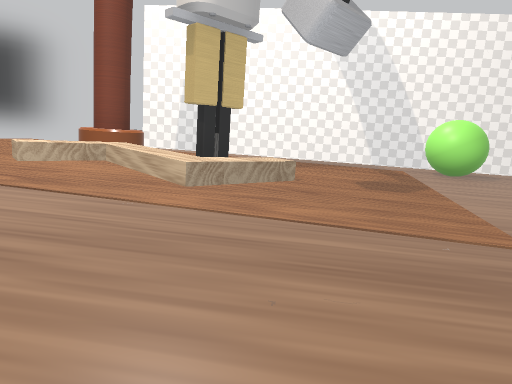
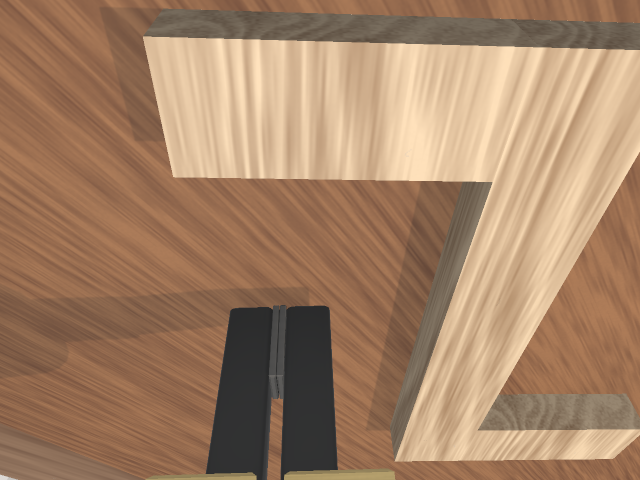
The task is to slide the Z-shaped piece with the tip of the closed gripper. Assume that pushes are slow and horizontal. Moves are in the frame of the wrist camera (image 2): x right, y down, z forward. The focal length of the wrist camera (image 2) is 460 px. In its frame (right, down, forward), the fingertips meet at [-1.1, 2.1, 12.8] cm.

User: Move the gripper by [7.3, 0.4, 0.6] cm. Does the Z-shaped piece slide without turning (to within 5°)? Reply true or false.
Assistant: true

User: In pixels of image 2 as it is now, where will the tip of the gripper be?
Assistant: [532, 326]

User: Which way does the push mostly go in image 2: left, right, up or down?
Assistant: right

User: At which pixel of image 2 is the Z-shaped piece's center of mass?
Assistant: [475, 321]

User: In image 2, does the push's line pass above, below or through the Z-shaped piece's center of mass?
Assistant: Through it

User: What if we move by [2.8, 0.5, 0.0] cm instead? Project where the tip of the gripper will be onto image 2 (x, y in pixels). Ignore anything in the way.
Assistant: [382, 335]

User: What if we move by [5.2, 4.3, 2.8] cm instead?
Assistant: [440, 429]

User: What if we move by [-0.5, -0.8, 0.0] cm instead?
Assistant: [261, 287]
